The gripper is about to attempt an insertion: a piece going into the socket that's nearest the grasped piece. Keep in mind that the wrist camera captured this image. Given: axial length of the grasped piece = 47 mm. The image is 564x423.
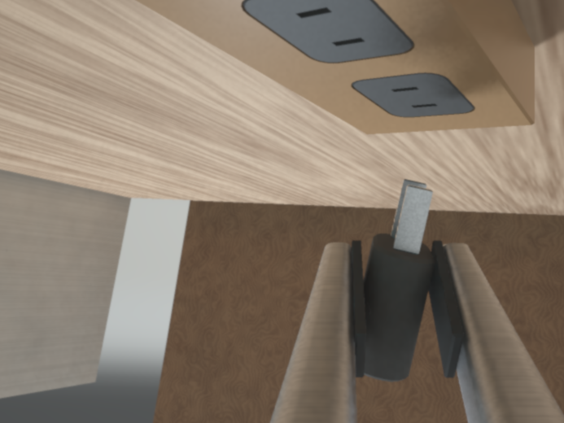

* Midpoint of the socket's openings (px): [414, 97]
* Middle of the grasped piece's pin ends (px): [417, 184]
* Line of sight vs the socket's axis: 71°
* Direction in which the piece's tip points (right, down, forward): [0.21, -0.98, -0.05]
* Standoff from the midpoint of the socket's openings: 21 mm
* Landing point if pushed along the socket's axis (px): [422, 107]

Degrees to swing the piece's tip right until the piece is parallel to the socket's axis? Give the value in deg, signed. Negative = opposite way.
-9

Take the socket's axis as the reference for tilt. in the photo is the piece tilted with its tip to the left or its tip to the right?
right

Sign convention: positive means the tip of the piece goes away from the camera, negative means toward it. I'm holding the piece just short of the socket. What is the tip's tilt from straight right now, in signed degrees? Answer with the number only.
-16

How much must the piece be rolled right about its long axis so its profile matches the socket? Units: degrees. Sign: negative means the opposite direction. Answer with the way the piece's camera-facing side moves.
-30

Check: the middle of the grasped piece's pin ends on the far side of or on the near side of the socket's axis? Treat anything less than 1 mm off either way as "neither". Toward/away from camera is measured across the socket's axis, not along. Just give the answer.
Far side

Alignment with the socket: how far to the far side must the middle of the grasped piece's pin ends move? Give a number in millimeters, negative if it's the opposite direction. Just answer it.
-7

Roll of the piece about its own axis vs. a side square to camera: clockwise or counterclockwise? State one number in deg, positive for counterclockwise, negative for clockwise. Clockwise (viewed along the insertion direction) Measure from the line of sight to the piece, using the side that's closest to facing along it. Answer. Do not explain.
-7
